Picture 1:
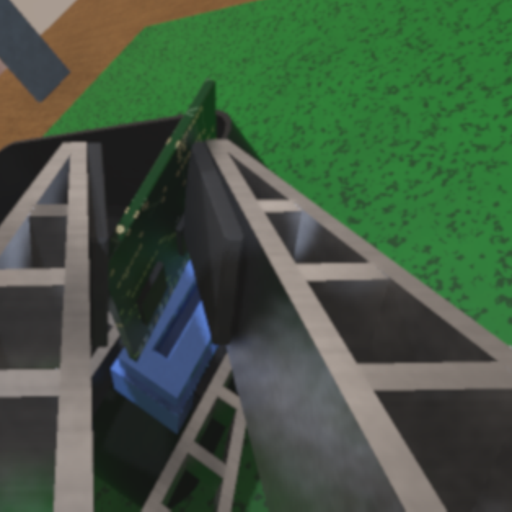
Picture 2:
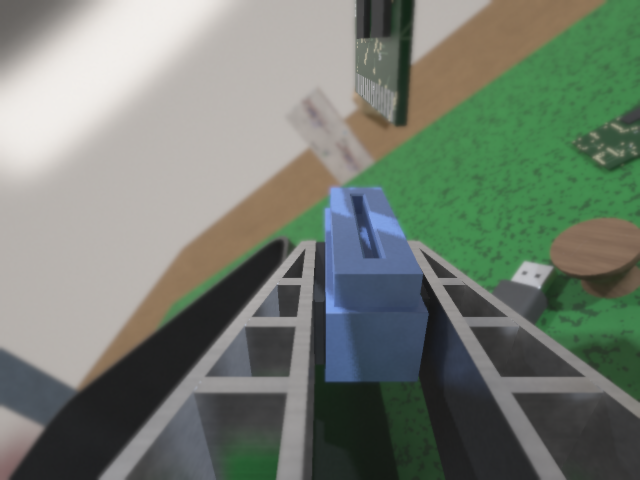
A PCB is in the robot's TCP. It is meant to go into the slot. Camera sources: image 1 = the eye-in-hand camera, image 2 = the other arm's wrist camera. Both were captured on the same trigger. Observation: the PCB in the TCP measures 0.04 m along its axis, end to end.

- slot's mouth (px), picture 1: (200, 288)
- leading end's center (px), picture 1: (175, 278)
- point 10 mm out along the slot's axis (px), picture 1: (202, 269)
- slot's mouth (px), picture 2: (364, 218)
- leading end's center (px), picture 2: (374, 105)
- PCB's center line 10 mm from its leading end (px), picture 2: (375, 37)
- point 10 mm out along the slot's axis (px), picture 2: (366, 177)
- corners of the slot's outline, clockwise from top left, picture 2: (351, 193), (363, 193), (382, 256), (365, 256)
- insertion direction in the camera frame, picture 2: [0.00, 0.90, 0.44]
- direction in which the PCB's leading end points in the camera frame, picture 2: [0.05, 0.87, 0.50]
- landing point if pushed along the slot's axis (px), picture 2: (366, 240)
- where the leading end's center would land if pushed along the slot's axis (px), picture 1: (173, 326)
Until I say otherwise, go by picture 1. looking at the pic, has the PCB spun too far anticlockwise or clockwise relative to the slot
anticlockwise
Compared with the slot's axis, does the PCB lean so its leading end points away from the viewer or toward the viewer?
away
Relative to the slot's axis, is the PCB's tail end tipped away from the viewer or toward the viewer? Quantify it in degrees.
toward, 2°
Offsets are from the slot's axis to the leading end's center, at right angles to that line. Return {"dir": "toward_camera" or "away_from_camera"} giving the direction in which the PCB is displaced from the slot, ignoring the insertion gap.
{"dir": "toward_camera"}
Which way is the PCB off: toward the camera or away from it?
Toward the camera, 10 mm.
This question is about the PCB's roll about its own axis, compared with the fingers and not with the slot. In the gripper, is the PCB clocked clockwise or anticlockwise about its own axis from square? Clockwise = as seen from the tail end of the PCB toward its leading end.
clockwise
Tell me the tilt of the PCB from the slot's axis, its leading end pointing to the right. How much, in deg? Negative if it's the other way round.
4
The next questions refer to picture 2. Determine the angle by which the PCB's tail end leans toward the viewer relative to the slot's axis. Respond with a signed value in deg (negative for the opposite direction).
4
